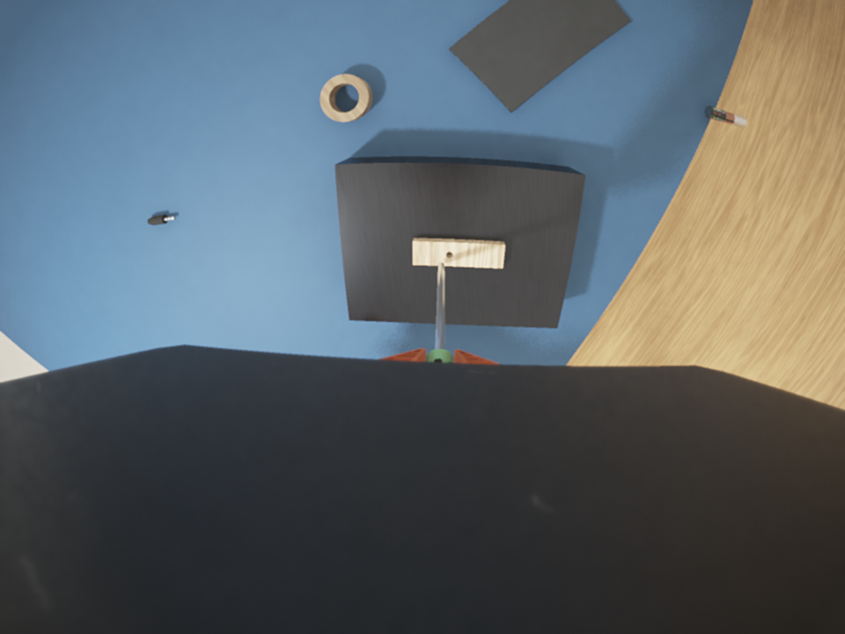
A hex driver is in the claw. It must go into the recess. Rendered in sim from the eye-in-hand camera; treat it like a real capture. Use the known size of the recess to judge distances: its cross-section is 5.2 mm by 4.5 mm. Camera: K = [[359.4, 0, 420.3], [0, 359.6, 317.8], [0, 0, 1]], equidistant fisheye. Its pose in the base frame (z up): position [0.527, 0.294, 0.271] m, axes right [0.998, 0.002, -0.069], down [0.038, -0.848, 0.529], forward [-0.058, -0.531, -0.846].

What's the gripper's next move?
Swing the hex driver's rear end 7° towards the camera, pivoting on its leading end. Shift the hex driver 5 mm right and 6 mm towards the camera. Then guide it straight in.

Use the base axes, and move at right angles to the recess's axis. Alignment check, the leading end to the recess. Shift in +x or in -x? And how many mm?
+x, 5 mm

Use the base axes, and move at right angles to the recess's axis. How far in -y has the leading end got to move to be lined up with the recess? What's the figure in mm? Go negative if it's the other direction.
-6

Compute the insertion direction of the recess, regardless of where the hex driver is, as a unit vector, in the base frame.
[0.00, 0.00, -1.00]

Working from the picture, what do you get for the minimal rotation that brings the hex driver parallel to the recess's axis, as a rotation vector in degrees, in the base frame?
[-7, -1, 0]

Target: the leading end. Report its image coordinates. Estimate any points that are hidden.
(441, 264)

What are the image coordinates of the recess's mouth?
(449, 254)

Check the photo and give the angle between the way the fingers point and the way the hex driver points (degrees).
35°

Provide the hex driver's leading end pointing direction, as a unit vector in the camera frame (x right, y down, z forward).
[0.05, -0.63, 0.77]

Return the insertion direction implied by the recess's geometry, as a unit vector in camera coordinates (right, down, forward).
[0.07, -0.53, 0.85]

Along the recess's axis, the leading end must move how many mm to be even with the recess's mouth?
4 mm

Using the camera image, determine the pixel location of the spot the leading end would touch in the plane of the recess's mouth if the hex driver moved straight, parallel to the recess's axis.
(441, 262)

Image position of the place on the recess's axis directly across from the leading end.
(449, 257)

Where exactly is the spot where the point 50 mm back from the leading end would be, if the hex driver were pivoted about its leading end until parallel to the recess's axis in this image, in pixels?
(439, 300)
